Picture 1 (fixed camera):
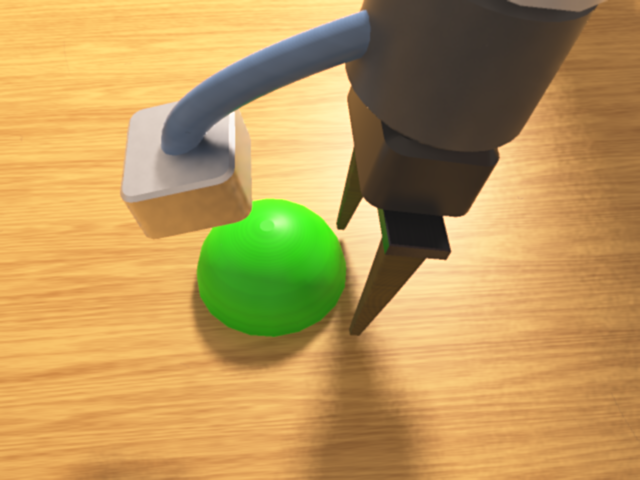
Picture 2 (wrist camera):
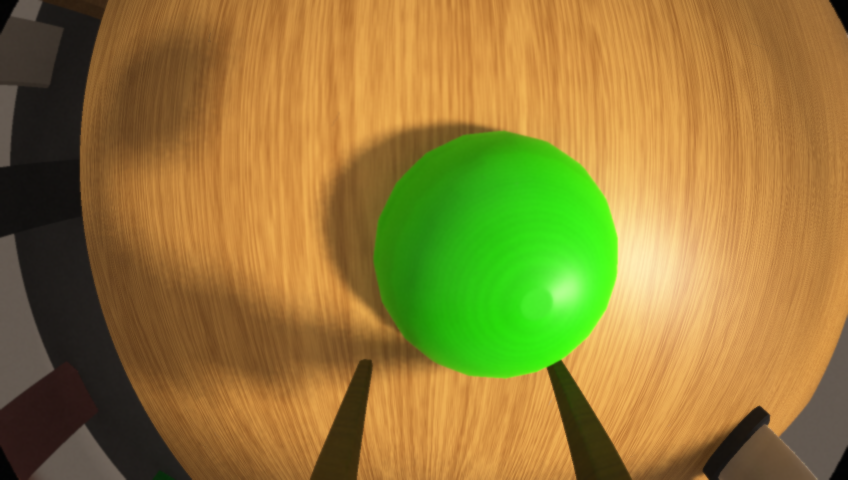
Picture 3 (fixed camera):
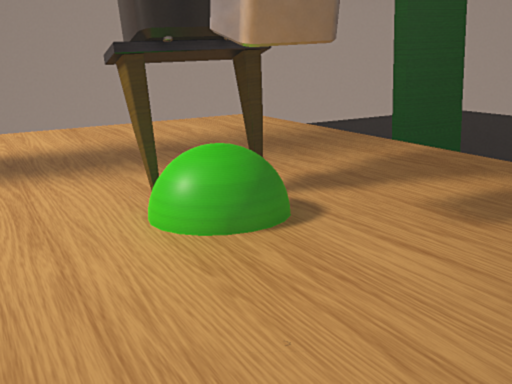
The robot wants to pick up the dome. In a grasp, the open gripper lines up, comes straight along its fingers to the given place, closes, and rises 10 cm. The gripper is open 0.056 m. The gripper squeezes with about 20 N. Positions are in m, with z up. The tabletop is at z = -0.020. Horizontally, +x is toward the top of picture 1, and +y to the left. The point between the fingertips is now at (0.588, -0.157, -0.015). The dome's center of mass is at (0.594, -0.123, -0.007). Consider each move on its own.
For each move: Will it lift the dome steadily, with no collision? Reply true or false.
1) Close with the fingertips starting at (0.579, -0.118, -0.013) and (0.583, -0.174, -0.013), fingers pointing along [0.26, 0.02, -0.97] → false
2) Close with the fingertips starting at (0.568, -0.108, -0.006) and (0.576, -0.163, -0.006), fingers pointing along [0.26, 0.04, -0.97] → false
